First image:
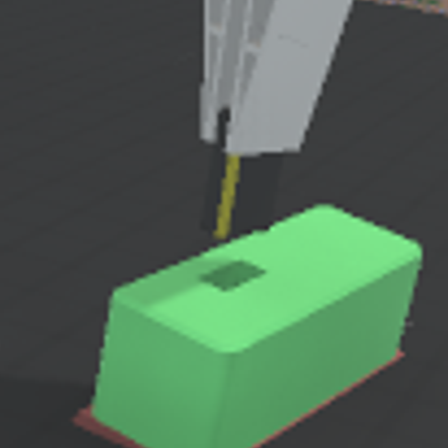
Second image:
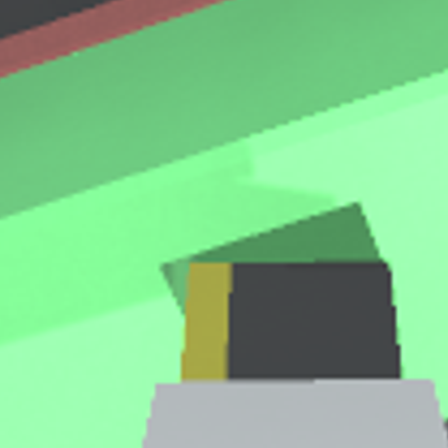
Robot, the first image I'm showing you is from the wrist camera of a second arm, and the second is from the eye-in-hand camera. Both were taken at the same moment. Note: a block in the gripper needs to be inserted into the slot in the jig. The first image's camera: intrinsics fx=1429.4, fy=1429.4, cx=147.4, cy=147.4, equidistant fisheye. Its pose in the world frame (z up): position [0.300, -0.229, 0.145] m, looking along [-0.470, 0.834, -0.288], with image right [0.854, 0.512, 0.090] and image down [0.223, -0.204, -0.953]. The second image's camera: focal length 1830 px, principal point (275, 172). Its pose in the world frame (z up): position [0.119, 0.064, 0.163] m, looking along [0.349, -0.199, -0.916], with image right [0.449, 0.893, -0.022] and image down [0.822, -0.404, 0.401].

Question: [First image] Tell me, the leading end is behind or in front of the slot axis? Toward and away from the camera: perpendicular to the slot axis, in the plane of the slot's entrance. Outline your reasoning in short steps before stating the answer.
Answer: The first image: leading end at (234, 230), slot at (232, 275)
The second image: leading end at (290, 292), slot at (275, 272)
Let g be the gap along the axis, d the offset away from the first image's camera, and s the offset to the right in the first image
s ≈ -1.6 mm
In the first image it looks 9.4 mm out along the axis: 0.91 g + 0.41 d = 9.4
In the second image it looks 1.5 mm out along the axis: 0.53 g - 0.64 d + 0.55 s = 1.5
Solving: g = 8.7 mm, d = 3.5 mm
Final answer: Behind
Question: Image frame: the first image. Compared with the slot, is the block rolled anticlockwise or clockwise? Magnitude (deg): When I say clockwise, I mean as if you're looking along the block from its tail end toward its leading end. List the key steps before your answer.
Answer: Across its leading end, its midline runs from (206, 234) to (261, 227)
Matched to the slot, that would run from (215, 238) to (253, 223)
So it's rolled about 19° clockwise
Final answer: 19° clockwise
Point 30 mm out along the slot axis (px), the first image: (259, 146)
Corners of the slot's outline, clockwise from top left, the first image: (195, 278), (240, 259), (268, 272), (225, 292)
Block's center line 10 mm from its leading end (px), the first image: (242, 188)
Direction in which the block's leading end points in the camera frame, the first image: [-0.14, 0.94, 0.32]
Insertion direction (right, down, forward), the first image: [-0.17, 0.93, 0.34]
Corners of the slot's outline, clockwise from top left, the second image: (158, 265), (359, 200), (390, 279), (194, 340)
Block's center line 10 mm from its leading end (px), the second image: (291, 365)
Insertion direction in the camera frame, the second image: [-0.01, -0.48, 0.88]
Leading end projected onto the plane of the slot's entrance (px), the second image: (288, 232)
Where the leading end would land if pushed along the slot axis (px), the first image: (227, 267)
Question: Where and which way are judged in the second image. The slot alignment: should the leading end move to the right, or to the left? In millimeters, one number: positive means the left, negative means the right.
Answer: 1.1
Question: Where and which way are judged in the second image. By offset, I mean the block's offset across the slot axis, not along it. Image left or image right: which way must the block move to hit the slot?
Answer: Image left
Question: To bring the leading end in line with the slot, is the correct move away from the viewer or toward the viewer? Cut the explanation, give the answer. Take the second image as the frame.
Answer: Away
